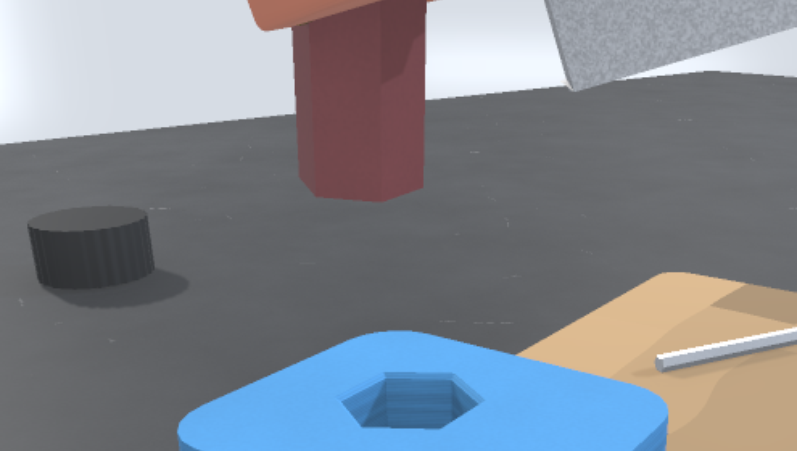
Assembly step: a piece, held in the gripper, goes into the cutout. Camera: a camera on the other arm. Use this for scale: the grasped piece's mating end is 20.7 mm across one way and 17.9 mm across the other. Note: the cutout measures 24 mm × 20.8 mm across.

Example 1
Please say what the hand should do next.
Swing the piece's upper end 2° to the left and 7° further from the camera, pivoting on its leading end. Shift the piece 0.64 cm to the right and 0.79 cm nearer to the camera. Then guide it straight in.
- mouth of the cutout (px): [409, 398]
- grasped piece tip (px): [361, 182]
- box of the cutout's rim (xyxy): [343, 373, 475, 426]
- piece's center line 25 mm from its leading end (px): [358, 23]
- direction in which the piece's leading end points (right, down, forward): [-0.07, 0.89, 0.46]
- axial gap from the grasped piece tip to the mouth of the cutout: 3.59 cm
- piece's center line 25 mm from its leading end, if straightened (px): [352, 21]
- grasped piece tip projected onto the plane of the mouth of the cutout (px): [372, 382]
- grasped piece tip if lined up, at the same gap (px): [402, 191]
